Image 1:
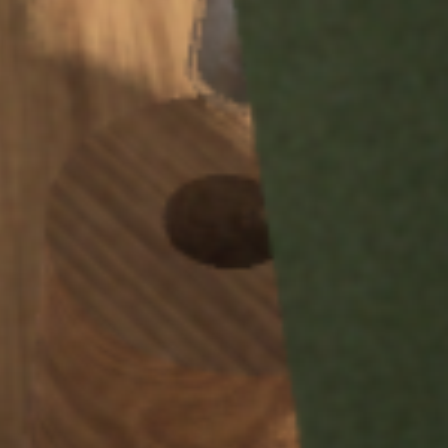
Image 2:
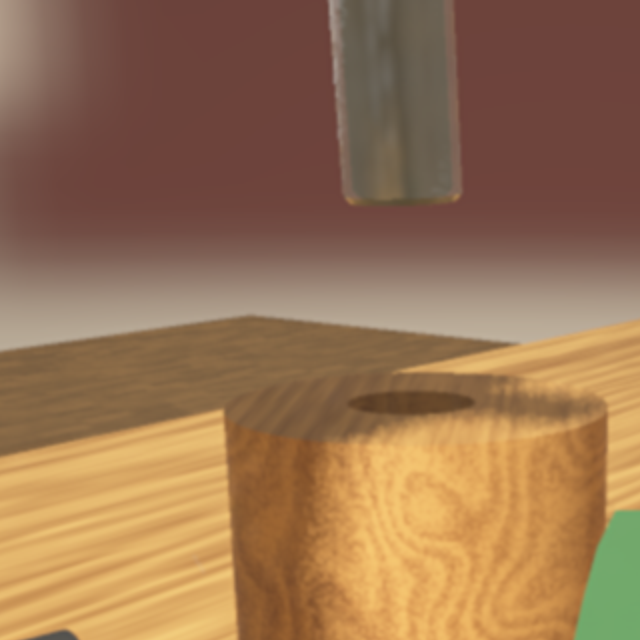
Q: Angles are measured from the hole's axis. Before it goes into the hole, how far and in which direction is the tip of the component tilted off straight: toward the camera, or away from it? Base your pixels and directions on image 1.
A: 3° away from the camera
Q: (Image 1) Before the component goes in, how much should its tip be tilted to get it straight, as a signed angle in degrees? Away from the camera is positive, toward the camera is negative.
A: -3°
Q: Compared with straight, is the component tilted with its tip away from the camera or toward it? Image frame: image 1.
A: It's tilted with its tip away from the camera.
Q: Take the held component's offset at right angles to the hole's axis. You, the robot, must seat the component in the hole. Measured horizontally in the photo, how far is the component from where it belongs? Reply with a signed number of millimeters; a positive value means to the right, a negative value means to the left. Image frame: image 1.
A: -1 mm
